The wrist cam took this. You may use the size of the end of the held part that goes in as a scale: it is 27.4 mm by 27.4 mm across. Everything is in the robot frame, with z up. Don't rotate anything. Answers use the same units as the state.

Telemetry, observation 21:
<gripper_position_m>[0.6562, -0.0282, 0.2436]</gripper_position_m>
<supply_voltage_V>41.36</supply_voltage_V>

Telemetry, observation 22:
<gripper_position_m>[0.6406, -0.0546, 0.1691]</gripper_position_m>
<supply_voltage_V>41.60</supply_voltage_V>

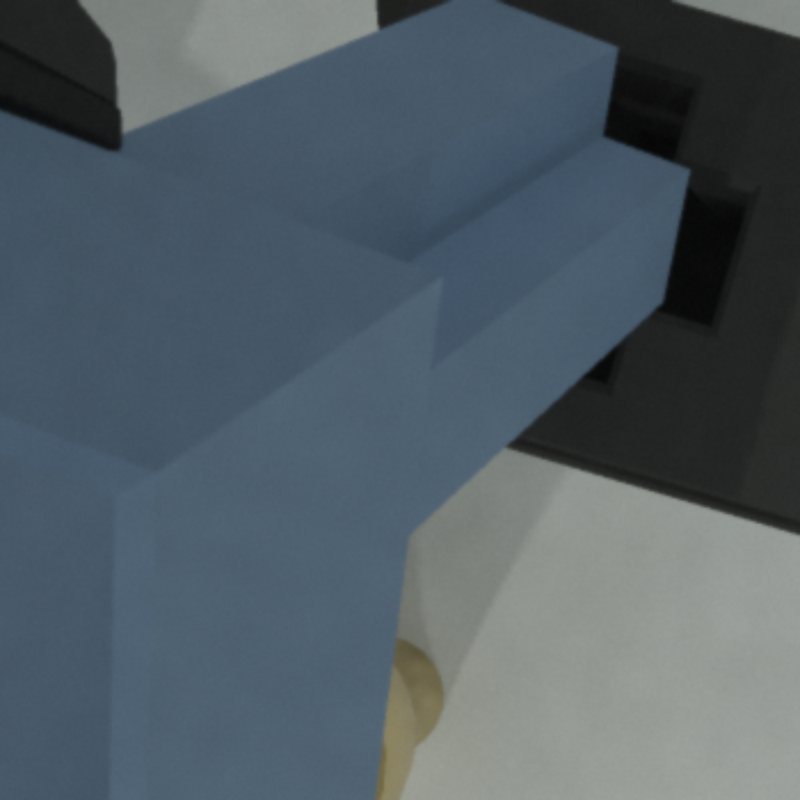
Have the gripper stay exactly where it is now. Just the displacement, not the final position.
[0.0000, 0.0000, 0.0000]
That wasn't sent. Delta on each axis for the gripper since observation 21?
[-0.0156, -0.0264, -0.0745]
